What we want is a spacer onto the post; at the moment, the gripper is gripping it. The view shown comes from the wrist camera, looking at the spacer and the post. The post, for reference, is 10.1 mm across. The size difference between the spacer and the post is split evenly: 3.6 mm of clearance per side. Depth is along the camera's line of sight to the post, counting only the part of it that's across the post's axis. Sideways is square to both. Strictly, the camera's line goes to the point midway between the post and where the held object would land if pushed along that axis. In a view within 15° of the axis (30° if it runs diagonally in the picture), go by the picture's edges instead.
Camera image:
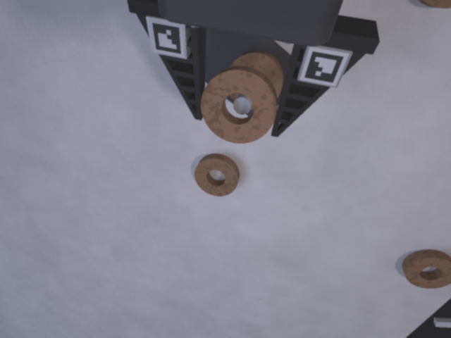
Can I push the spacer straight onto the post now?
Yes. It's lined up and straight, so push it straight on.
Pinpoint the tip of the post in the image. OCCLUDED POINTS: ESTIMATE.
(241, 106)
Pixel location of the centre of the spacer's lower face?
(240, 103)
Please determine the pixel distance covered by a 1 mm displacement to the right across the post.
1.8
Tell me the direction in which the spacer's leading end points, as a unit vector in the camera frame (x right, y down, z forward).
[0.23, -0.50, 0.84]
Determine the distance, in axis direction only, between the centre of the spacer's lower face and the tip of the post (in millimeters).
1.1 mm
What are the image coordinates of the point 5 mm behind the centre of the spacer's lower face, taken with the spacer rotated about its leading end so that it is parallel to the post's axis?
(239, 106)
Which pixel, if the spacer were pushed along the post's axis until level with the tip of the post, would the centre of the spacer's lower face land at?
(241, 102)
